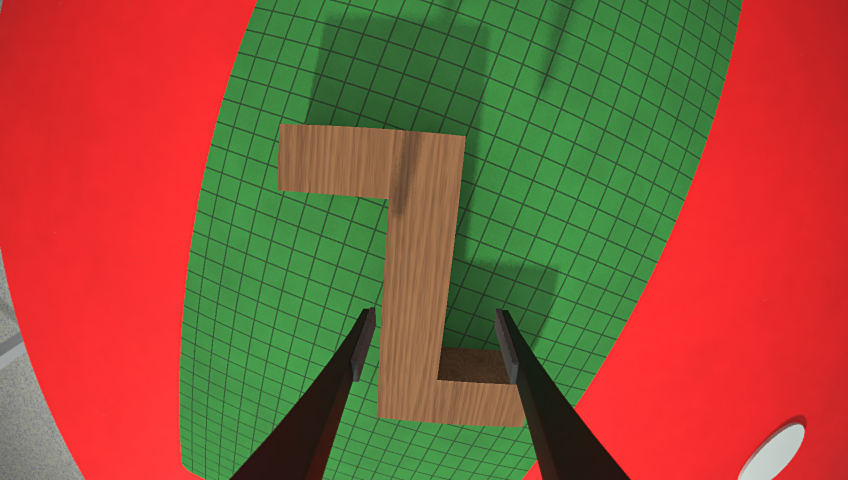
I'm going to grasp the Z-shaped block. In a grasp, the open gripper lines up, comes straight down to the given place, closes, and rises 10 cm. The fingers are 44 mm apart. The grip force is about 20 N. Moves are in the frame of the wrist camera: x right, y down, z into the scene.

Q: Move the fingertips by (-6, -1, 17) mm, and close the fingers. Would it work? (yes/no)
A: no

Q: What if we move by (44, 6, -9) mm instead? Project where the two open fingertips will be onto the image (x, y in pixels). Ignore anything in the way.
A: (498, 337) and (612, 333)

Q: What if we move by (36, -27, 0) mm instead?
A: (474, 244) and (587, 245)
